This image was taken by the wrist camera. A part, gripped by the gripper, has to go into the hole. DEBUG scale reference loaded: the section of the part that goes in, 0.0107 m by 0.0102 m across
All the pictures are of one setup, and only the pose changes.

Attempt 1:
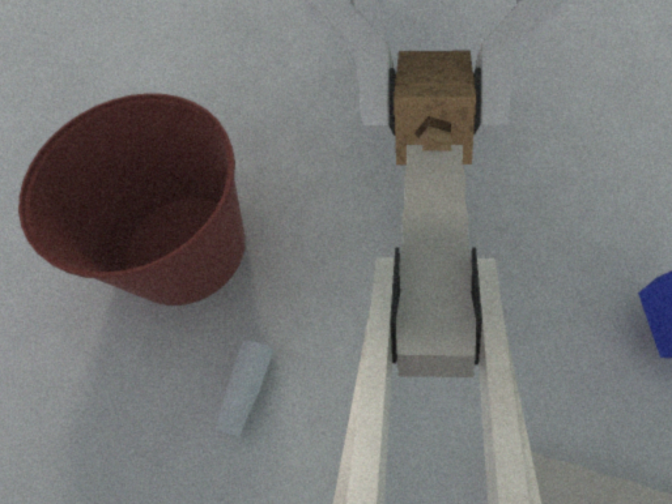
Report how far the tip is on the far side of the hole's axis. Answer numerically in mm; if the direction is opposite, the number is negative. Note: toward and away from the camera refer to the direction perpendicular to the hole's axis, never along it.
0.0
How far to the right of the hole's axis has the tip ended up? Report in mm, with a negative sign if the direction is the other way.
0.0
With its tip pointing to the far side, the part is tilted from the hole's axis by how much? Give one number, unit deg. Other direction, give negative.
0
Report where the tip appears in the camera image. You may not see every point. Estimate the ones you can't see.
(434, 142)
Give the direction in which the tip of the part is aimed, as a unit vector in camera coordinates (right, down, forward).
[0.05, -0.64, 0.76]
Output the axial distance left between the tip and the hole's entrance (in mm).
5.2

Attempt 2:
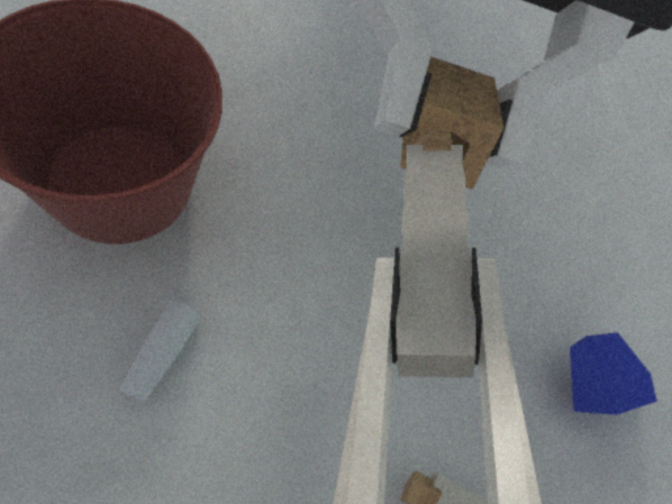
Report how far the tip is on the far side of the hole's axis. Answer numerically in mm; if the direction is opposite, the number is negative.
-2.6
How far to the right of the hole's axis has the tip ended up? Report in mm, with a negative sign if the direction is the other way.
-4.5
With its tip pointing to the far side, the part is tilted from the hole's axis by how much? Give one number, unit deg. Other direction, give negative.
0
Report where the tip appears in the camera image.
(434, 142)
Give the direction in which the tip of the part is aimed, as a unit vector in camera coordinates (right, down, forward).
[0.05, -0.64, 0.76]
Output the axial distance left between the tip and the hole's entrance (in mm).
0.2

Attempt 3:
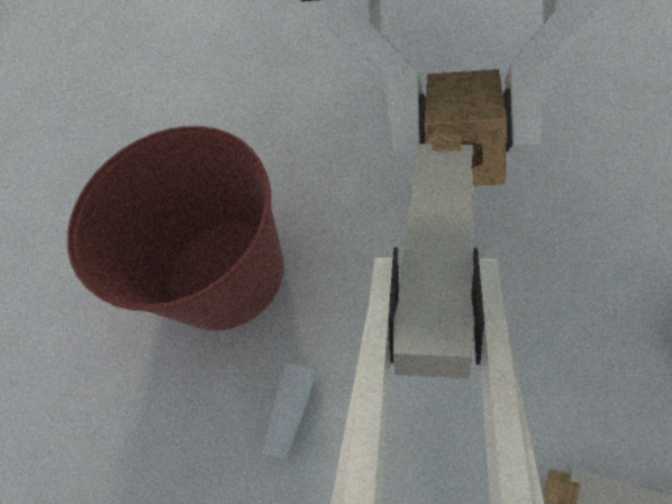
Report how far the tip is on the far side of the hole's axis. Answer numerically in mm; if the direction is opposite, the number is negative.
-5.8
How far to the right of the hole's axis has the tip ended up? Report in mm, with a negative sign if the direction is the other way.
-6.0
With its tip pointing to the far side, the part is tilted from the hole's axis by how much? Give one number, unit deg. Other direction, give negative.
0
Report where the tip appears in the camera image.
(444, 142)
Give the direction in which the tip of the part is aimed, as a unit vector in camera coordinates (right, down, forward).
[0.09, -0.65, 0.76]
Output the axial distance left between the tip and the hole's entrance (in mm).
1.8
